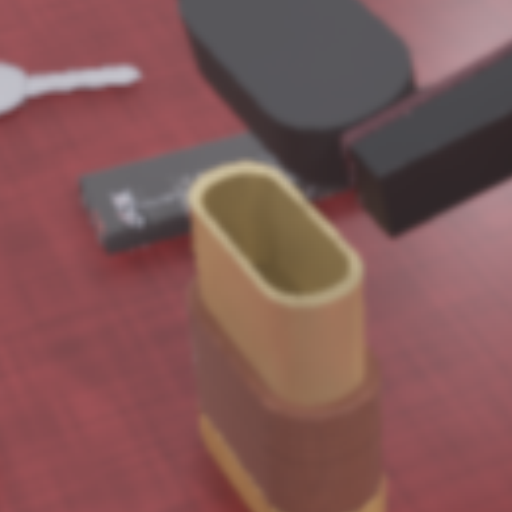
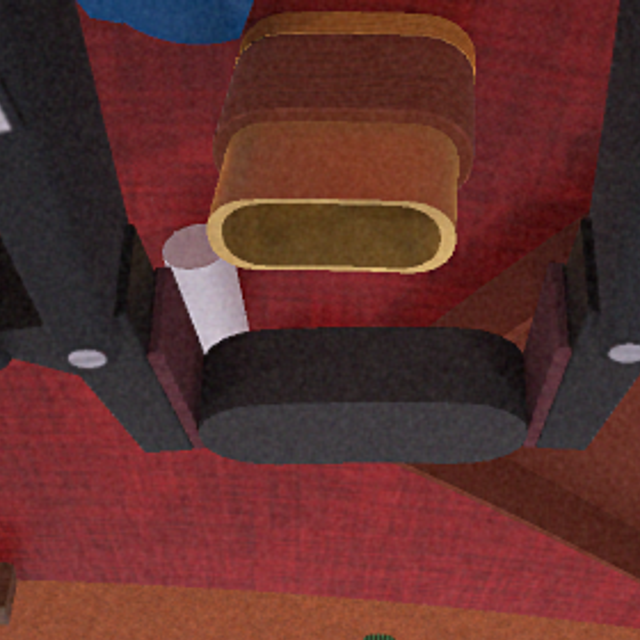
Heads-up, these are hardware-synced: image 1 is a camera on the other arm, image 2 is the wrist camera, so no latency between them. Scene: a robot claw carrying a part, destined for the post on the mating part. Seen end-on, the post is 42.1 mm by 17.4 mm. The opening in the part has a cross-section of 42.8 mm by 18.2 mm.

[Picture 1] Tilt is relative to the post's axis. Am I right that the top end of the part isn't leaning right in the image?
Yes
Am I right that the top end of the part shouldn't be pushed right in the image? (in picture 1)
No
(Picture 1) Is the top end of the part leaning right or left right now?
Left
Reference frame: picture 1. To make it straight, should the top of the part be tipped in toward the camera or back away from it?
It should be tipped 8 degrees back away from the camera.
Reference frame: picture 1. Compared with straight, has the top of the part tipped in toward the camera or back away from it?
It has tipped 8 degrees in toward the camera.
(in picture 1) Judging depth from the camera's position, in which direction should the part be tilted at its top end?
Away from the camera's position
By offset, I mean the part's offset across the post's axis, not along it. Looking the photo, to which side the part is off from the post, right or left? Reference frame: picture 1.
Right
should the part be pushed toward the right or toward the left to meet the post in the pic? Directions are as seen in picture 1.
toward the left
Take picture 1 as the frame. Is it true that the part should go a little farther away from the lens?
Yes
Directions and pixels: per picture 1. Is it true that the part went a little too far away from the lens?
No
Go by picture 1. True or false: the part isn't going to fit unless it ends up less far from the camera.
False
